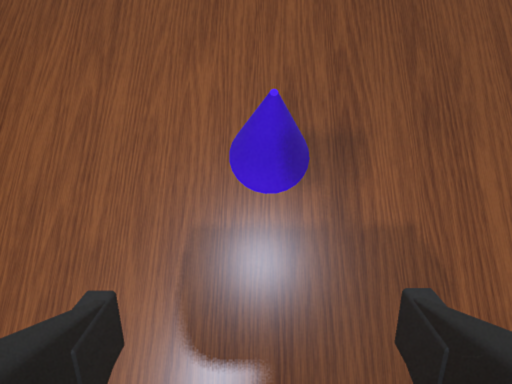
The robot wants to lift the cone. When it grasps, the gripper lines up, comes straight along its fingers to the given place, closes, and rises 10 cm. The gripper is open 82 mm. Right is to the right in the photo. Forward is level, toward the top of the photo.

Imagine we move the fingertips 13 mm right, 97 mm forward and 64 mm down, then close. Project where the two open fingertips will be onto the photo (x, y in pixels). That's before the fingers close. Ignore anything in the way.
(209, 129) and (351, 127)

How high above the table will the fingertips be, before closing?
42 mm

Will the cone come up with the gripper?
Yes

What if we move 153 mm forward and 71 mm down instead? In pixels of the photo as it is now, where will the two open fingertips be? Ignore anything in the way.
(194, 57) and (321, 55)

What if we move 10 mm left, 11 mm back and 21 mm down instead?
(112, 347) and (348, 345)

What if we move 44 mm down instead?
(164, 310) and (355, 308)

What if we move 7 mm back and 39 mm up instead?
(23, 379) and (496, 376)

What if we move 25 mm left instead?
(38, 318) and (314, 316)

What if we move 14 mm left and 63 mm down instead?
(145, 307) and (314, 306)
